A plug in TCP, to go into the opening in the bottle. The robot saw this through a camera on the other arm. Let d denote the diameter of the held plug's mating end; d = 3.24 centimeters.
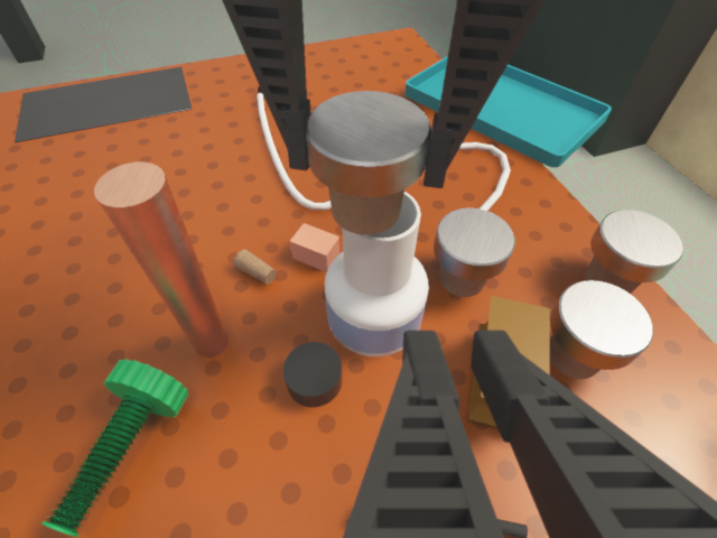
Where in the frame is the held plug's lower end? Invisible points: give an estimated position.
(365, 209)
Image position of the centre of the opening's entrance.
(381, 211)
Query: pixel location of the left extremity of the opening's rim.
(345, 209)
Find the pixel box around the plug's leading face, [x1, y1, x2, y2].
[331, 186, 400, 234]
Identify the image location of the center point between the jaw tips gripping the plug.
(366, 171)
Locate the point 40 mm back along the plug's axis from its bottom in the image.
(368, 131)
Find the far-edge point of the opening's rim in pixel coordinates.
(382, 187)
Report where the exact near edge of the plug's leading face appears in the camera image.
(364, 234)
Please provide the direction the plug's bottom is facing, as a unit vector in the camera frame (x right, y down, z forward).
[-0.01, 0.63, 0.78]
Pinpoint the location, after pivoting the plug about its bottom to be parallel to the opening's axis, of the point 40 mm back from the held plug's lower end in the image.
(368, 131)
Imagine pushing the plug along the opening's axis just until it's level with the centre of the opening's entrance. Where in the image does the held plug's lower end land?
(365, 224)
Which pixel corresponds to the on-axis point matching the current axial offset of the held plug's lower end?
(382, 195)
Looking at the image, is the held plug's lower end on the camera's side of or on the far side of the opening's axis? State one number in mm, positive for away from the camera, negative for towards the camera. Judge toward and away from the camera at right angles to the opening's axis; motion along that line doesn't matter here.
-9.1
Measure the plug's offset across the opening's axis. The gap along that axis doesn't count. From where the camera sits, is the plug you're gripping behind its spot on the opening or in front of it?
In front
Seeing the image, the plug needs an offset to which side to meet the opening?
The right
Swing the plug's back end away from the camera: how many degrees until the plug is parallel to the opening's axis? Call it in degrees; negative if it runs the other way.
0
